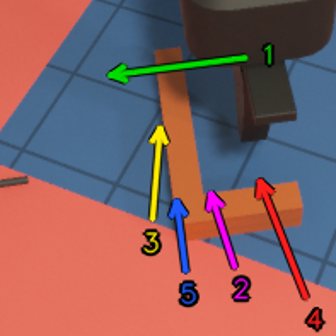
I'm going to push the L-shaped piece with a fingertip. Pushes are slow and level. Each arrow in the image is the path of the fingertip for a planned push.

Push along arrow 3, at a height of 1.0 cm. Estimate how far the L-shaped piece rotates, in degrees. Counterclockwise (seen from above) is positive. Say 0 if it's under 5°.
0
